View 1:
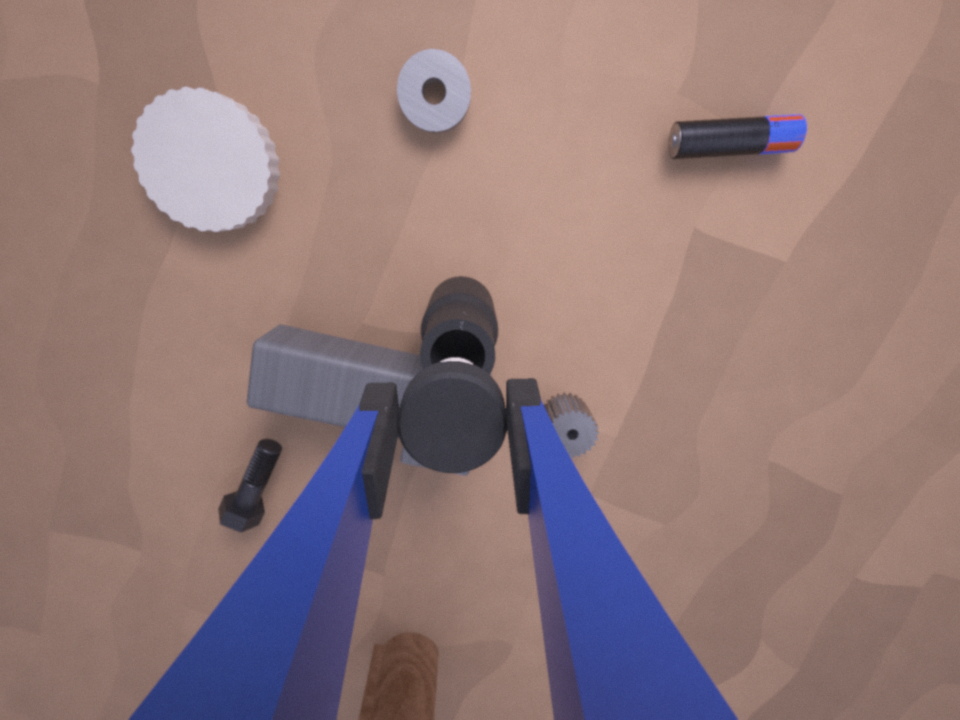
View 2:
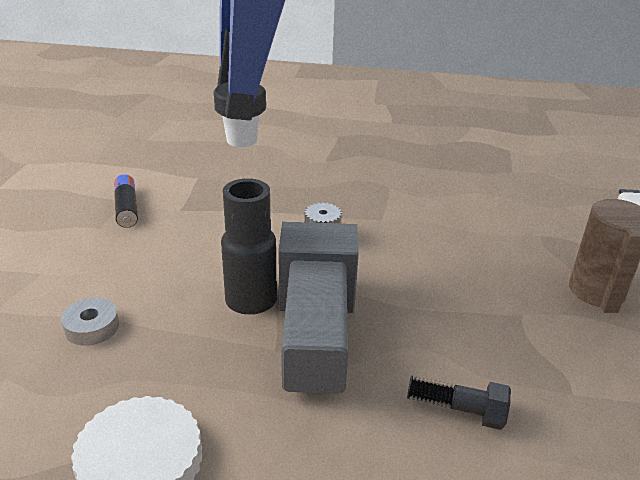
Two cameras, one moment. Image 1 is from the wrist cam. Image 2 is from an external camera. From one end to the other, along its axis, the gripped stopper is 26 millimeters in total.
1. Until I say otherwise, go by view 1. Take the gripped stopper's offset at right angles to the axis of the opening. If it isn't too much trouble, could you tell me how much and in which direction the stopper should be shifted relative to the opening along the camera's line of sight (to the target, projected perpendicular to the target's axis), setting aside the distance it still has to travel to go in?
1 mm away from the camera
